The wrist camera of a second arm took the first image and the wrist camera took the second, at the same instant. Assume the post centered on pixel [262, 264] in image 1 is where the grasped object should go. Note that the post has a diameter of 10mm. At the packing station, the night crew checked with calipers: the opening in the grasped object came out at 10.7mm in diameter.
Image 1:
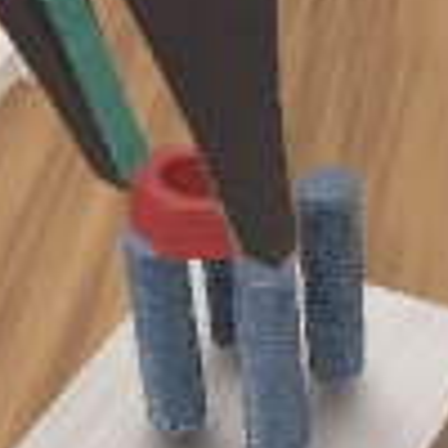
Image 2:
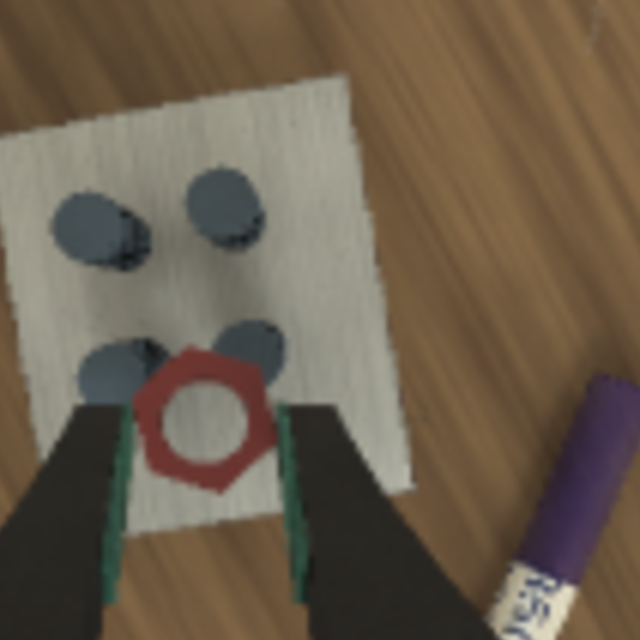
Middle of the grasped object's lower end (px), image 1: (194, 228)
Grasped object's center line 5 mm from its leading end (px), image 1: (196, 198)
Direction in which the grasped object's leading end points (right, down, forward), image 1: [-0.14, 0.76, 0.64]
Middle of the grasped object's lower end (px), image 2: (205, 423)
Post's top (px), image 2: (247, 357)
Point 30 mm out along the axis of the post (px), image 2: (236, 365)
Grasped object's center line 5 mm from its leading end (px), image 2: (204, 420)
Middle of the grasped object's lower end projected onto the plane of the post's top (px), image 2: (210, 417)
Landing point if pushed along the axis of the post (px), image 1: (201, 282)
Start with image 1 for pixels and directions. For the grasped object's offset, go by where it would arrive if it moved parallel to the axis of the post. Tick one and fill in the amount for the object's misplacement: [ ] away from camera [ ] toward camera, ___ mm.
Toward camera, 2.7 mm
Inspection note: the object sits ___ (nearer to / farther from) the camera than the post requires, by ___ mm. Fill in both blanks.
Nearer to, 2.7 mm
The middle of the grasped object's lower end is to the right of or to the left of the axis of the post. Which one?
Left
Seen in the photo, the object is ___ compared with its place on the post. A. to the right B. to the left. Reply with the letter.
B
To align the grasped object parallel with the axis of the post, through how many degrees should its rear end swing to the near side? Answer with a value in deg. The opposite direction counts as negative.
4
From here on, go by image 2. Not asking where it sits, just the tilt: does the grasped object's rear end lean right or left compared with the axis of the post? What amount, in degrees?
Right, 4°
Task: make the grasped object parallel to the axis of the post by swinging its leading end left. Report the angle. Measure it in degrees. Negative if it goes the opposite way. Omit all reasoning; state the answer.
-4
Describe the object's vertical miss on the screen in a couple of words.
Too far down
